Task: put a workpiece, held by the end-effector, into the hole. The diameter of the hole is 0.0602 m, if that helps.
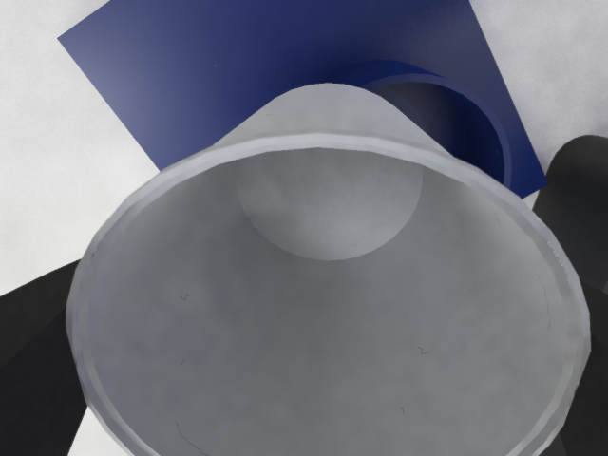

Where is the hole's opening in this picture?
[404, 187]
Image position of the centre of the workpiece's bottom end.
[328, 180]
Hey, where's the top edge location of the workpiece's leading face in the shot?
[329, 83]
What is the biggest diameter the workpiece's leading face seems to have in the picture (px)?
194 px
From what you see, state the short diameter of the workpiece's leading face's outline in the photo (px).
177 px
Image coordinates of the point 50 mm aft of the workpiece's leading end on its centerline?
[323, 286]
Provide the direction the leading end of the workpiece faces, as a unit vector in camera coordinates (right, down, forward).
[0.06, -0.48, 0.87]
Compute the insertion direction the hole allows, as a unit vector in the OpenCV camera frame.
[-0.09, -0.39, 0.92]
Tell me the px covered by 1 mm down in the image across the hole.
3.3
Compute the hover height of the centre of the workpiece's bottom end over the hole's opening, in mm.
5 mm
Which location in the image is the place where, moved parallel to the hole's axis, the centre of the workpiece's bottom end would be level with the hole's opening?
[325, 174]
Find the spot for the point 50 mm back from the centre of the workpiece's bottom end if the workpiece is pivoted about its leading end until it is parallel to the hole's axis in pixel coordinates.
[362, 262]
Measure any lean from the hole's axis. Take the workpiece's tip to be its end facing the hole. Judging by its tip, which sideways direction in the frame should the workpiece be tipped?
Left
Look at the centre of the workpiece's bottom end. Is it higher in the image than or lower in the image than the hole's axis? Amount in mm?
Higher, 4 mm
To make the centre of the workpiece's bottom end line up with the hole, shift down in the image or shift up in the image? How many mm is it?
Down, 4 mm
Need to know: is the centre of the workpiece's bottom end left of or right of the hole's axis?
Left
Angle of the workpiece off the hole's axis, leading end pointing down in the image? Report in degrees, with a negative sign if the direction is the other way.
-6
